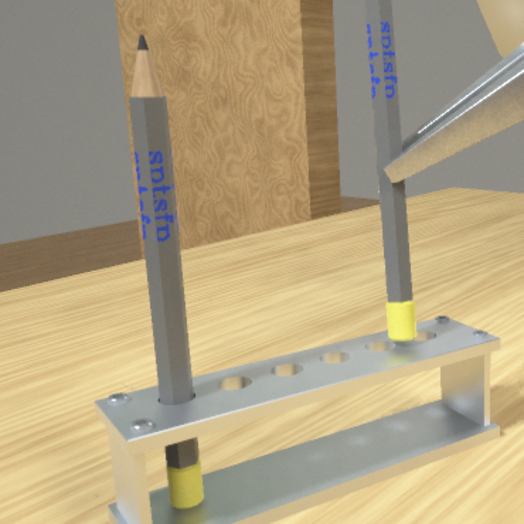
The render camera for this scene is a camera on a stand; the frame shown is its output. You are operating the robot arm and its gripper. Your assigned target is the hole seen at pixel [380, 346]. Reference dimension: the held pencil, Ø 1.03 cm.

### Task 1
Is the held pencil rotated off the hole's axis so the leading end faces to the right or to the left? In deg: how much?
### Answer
3° right
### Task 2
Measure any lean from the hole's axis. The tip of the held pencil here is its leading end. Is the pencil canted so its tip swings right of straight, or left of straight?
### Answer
Right
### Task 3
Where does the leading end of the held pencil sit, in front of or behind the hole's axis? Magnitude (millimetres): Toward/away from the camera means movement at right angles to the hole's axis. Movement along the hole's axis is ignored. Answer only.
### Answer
1.3 mm behind
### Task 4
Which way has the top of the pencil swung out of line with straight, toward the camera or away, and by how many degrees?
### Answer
Away from the camera, 7°
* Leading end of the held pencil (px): (402, 338)
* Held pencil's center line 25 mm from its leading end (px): (397, 270)
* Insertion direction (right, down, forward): [0.01, 0.97, 0.24]
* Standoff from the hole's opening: 2.0 mm
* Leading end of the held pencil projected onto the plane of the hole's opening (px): (403, 344)
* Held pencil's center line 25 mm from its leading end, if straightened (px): (401, 271)
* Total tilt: 8°
